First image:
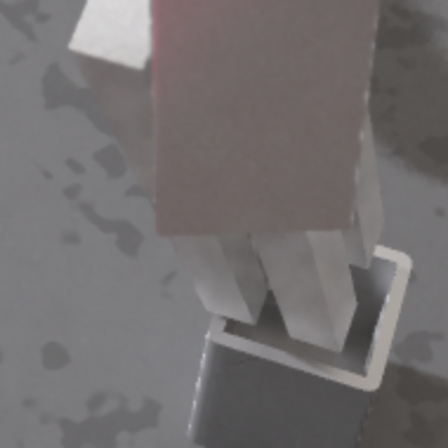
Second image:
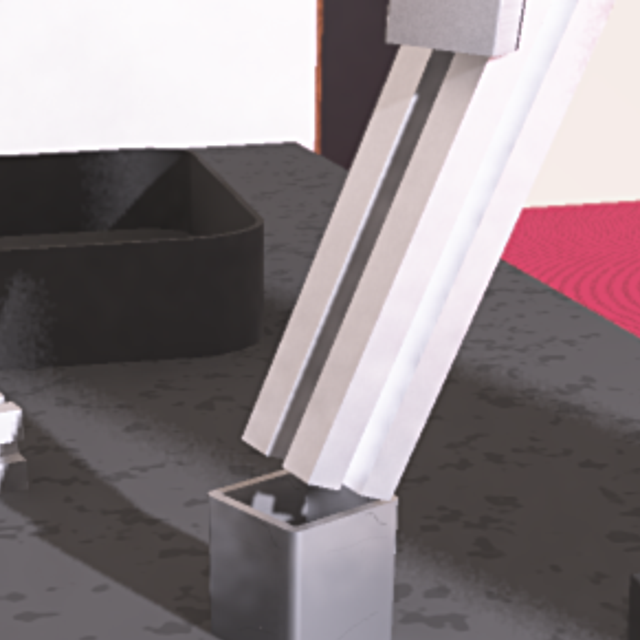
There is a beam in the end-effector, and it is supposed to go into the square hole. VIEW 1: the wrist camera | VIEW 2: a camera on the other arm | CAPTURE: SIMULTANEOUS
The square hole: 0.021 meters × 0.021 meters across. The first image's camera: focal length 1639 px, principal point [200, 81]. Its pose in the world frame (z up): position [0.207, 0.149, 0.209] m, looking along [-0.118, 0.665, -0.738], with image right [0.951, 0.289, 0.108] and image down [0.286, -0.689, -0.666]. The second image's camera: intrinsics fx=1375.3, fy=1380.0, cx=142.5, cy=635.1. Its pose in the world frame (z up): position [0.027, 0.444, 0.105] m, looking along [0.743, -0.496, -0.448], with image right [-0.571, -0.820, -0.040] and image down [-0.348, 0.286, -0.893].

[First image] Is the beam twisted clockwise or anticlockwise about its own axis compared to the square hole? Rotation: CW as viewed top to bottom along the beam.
clockwise
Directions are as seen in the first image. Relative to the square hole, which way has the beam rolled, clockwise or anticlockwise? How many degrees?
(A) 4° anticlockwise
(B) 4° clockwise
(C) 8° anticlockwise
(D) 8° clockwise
B
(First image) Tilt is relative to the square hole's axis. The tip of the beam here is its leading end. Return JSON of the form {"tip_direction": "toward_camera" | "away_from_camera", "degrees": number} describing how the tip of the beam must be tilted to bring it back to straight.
{"tip_direction": "toward_camera", "degrees": 22}
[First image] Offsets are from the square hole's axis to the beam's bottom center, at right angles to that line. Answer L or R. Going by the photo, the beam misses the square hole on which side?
L
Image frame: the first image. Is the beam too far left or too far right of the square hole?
left
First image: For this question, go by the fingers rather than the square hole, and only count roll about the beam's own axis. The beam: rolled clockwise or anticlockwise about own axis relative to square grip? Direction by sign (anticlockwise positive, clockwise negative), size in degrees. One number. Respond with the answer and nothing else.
-26
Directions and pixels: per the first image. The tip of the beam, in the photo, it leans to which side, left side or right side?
right
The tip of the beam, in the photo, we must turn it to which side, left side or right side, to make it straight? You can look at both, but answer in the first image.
left
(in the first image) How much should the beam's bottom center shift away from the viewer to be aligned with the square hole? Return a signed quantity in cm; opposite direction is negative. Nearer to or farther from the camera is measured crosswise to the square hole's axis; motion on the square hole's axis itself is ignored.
-0.01
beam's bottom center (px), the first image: [295, 266]
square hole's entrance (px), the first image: [312, 296]
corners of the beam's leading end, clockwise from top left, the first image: [253, 183], [384, 222], [340, 353], [206, 310]
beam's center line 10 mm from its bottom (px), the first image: [288, 244]
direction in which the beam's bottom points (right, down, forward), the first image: [0.15, 0.40, 0.91]
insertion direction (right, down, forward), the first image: [-0.11, 0.67, 0.74]
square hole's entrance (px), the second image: [302, 495]
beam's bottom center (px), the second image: [315, 469]
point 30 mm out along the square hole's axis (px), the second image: [304, 329]
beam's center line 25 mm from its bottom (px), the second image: [372, 335]
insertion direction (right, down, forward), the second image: [0.04, 0.89, 0.45]
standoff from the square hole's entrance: 0.58 cm
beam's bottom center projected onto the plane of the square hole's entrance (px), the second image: [314, 500]
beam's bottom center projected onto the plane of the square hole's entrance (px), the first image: [289, 289]
